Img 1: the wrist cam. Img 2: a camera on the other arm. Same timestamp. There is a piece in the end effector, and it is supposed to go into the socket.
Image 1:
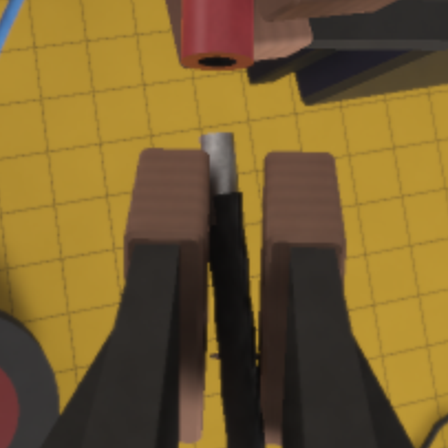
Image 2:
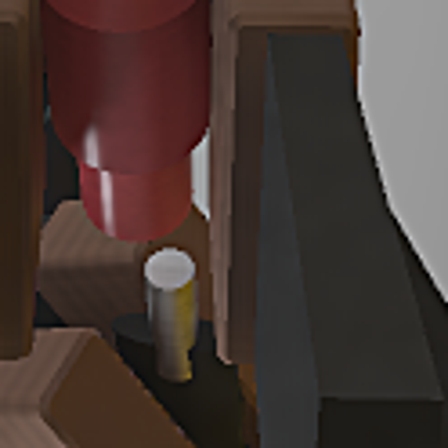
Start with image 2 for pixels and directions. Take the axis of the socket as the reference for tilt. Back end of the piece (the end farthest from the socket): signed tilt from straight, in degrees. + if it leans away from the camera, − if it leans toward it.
-8°
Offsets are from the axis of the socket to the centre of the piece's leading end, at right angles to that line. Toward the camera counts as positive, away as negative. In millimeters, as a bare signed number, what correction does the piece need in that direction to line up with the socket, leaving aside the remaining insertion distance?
-1.2
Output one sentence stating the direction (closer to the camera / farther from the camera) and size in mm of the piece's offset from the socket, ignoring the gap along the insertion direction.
The piece is 1.2 mm closer to the camera.
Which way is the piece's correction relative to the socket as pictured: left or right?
Left
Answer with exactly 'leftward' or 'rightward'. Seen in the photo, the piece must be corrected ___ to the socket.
leftward
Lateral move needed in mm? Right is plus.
-1.9 mm
